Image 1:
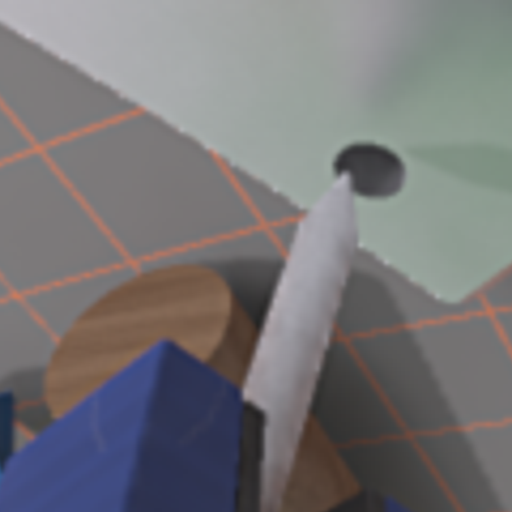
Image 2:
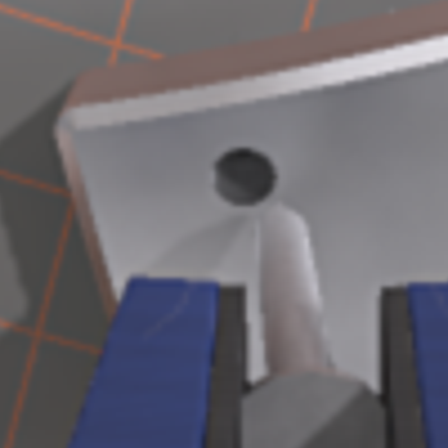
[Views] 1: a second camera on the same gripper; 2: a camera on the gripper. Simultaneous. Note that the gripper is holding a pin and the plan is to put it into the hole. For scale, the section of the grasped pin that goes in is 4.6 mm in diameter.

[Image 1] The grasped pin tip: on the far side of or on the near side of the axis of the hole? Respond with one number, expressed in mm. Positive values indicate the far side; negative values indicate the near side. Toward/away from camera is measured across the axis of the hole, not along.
-2.8
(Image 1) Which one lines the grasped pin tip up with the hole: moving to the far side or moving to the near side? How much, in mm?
Far side, 2.8 mm
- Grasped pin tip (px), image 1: (347, 175)
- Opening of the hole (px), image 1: (370, 171)
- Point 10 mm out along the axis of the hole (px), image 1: (345, 250)
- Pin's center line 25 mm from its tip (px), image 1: (271, 411)
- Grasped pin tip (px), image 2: (276, 205)
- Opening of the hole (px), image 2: (243, 177)
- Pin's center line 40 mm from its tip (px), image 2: (305, 410)
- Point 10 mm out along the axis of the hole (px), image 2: (246, 213)
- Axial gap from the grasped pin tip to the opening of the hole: 4.5 mm
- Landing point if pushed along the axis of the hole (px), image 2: (274, 189)
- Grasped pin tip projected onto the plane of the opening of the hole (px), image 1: (358, 141)
